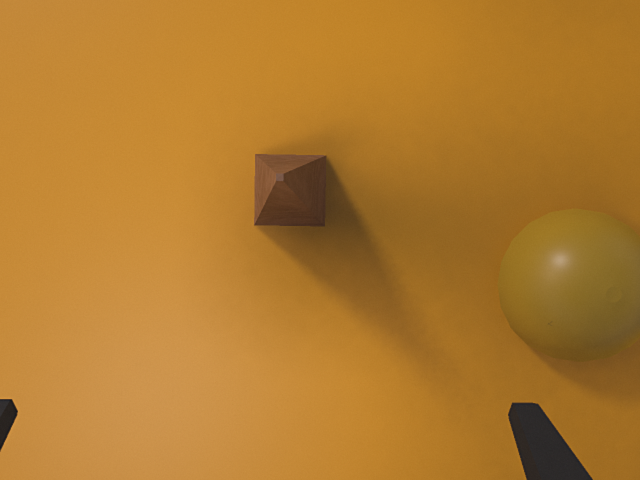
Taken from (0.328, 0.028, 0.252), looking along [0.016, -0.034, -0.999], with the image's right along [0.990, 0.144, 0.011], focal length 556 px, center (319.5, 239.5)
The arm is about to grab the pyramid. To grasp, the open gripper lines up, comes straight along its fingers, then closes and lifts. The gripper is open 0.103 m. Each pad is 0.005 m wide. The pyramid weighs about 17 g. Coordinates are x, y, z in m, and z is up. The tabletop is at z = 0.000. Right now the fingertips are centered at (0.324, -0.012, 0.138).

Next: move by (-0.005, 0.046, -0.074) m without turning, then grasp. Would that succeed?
No
